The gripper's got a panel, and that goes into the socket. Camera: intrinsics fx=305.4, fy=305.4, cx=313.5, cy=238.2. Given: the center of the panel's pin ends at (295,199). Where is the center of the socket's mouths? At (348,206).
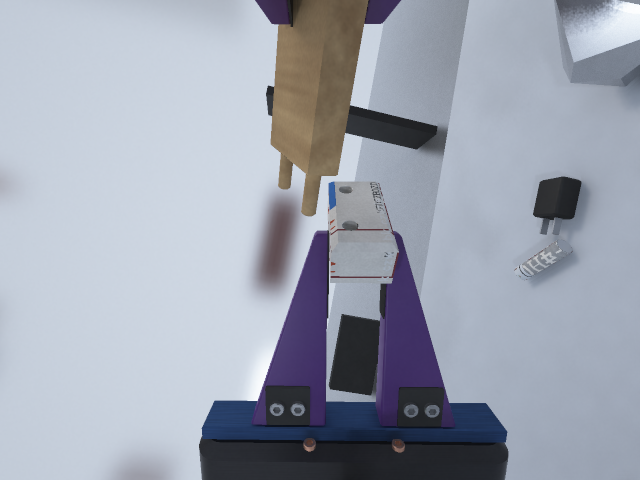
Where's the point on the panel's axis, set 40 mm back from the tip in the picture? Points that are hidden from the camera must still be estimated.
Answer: (311,51)
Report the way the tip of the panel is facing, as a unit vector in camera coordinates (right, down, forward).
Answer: [-0.13, 0.88, 0.46]
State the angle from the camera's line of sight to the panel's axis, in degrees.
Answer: 69°
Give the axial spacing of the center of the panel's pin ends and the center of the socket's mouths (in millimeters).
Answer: 7.7 mm
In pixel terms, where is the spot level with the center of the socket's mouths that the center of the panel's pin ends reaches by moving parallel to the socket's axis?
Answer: (296,219)
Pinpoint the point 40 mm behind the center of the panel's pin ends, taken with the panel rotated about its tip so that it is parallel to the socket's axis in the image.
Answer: (287,51)
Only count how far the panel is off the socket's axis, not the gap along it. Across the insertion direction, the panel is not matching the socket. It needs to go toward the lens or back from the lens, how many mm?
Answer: Back from the lens, 8.2 mm.
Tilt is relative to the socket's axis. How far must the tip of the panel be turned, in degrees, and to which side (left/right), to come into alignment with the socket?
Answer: 8 degrees, right
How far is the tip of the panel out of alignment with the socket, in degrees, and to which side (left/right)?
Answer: 8 degrees, left
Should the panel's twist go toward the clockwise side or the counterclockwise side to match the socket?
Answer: clockwise
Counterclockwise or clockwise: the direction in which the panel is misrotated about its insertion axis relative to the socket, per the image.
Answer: counterclockwise
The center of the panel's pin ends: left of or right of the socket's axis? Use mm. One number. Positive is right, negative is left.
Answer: -17.4
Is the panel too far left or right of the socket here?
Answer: left
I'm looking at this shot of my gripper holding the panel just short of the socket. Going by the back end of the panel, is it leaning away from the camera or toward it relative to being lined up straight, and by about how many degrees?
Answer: Away from the camera, 13°
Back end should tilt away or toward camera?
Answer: toward
